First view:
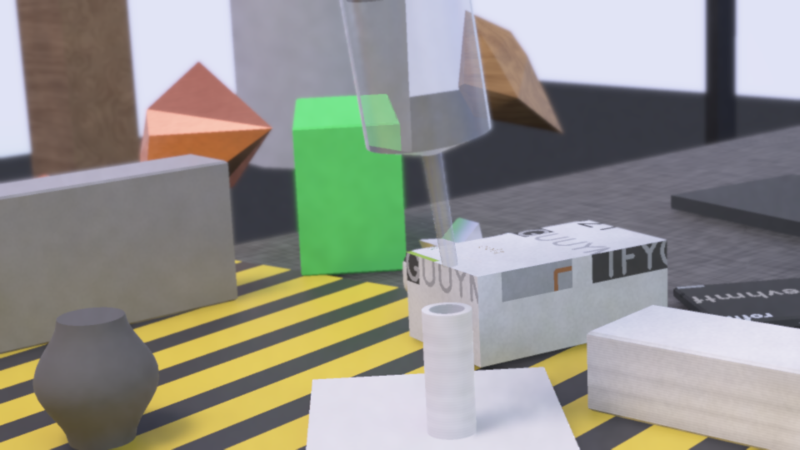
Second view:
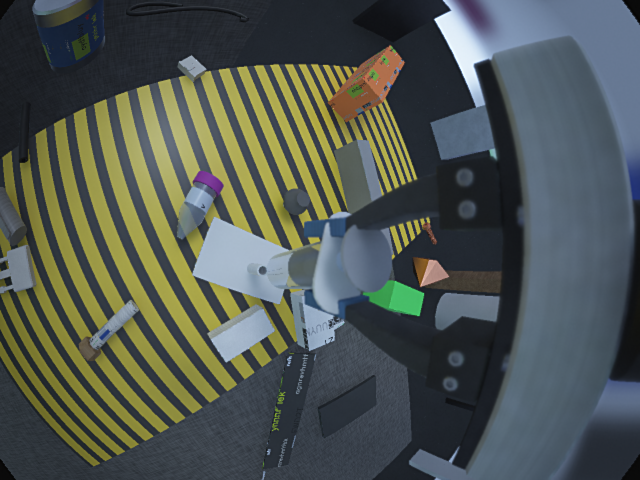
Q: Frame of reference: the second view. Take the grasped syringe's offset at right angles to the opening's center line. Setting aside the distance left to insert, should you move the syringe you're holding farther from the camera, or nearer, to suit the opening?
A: Nearer
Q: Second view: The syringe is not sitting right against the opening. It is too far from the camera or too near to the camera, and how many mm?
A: Too far from the camera, by 1 mm.
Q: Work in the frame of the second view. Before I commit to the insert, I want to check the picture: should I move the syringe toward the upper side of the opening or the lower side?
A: Move it toward the upper side in the picture.
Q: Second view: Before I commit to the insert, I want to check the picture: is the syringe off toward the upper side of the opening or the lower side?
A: It's off toward the lower side in the picture.
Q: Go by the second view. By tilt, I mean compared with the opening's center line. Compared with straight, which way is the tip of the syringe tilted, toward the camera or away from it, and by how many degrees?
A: Away from the camera, 2.2°
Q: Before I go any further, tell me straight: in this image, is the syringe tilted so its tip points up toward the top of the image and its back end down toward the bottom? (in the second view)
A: No
